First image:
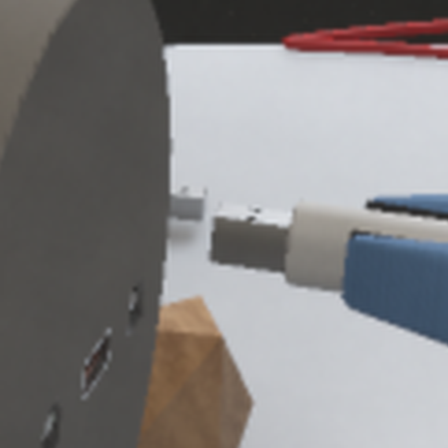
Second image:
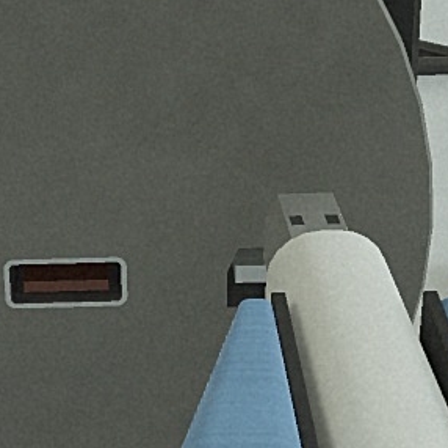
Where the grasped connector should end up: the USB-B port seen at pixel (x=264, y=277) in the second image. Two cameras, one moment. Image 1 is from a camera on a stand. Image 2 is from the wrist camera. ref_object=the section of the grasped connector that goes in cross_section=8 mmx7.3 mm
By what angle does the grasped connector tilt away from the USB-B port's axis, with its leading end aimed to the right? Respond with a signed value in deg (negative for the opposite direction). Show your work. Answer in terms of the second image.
Leading end at [303, 223]
30 mm back along its center line: [364, 402]
If it were straight, that would be at [349, 403]
The difference has a component of 14.6 px to the right
At about 12.12 px/mm, that's 14.6 / 12.12 = 1.2 mm
Its tail end leans asin(1.2 / 30) = 2° that way, so its leading end points to the left
Answer: -2

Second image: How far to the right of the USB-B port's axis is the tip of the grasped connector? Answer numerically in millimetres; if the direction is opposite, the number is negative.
5.3

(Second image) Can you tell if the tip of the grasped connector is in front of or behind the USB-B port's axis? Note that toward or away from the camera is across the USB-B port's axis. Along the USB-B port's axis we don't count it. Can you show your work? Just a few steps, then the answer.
The second image: leading end at [303, 223], USB-B port at [264, 277]
The first image: leading end at [215, 231], USB-B port at [136, 303]
Let g be the gap along the axis, d the offset away from the second image's camera, and s the offset to the right in the second image
s ≈ 5.3 mm
In the second image it looks -4.6 mm out along the axis: 0.53 g + 0.85 d - 0.03 s = -4.6
In the first image it looks 10.2 mm out along the axis: 0.98 g + 0.13 d + 0.17 s = 10.2
Solving: g = 11.1 mm, d = -12.1 mm
Answer: in front

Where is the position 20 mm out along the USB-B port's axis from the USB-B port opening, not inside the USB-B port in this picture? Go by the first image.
[260, 325]

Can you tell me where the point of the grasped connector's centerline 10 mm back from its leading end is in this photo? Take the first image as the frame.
[278, 240]

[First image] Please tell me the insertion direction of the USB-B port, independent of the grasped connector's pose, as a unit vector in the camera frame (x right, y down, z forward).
[-0.96, -0.14, 0.23]

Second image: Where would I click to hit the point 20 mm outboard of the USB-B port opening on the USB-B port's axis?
[285, 383]

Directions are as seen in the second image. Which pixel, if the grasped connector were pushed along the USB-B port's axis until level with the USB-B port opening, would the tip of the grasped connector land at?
[289, 172]

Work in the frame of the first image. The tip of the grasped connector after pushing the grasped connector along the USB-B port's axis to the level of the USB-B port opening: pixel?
[146, 219]
